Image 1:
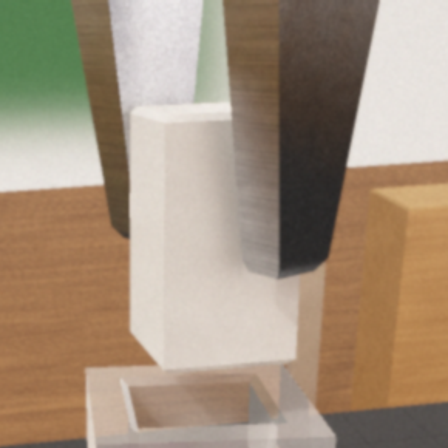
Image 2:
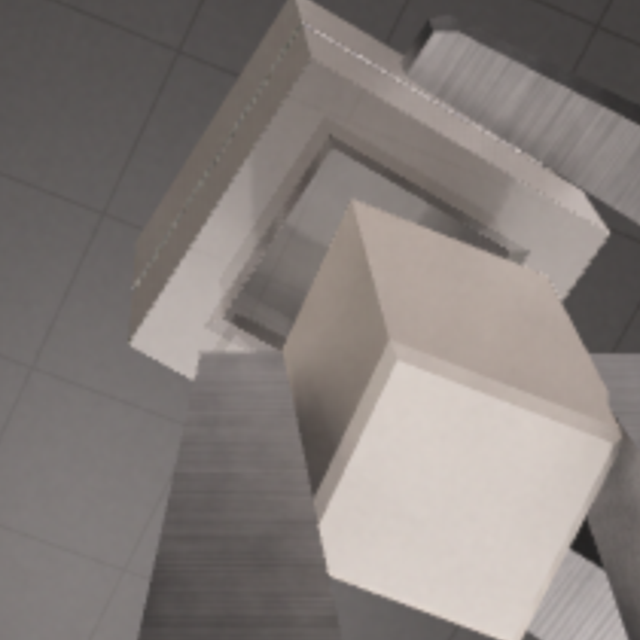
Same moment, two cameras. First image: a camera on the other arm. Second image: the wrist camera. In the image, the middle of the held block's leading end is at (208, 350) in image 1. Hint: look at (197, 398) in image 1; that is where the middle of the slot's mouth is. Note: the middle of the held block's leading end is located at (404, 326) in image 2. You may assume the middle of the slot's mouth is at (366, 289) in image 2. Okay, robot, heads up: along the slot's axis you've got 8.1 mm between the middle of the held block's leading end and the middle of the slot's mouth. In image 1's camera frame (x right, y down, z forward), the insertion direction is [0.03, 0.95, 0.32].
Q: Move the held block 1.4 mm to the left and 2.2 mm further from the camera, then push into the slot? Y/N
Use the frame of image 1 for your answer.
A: No. Twist the held block 9 degrees clockwise, as seen from its back end. Then make that move, and slide it straight in.
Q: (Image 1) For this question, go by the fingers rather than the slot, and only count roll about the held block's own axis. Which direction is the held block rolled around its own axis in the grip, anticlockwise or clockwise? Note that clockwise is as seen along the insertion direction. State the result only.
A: clockwise
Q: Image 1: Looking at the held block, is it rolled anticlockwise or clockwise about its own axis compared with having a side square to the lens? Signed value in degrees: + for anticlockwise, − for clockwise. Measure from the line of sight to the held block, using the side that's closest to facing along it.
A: 18
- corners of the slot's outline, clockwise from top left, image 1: (127, 379), (250, 375), (277, 420), (138, 425)
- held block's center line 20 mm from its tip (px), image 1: (211, 208)
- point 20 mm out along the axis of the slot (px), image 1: (200, 264)
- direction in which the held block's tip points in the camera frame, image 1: [0.03, 0.95, 0.32]
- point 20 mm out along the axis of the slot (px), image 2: (389, 377)
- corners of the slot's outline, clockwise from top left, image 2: (333, 151), (513, 255), (397, 422), (221, 323)
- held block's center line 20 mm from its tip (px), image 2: (433, 423)
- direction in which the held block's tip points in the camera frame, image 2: [0.02, -0.28, 0.96]
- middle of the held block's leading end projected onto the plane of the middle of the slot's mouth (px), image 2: (394, 292)
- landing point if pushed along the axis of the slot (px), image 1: (207, 404)
